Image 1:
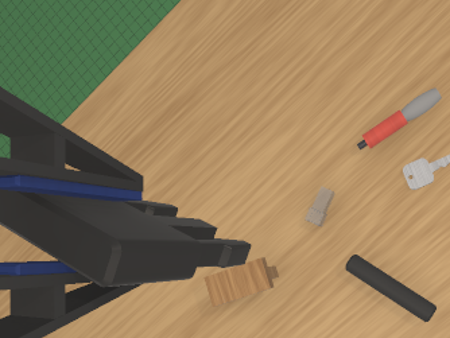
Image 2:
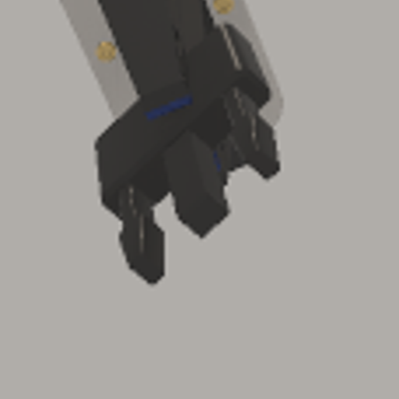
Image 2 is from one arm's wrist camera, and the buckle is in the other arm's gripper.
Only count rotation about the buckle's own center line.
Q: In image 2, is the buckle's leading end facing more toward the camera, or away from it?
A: toward

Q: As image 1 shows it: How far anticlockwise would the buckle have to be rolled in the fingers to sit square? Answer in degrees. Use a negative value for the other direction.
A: 23
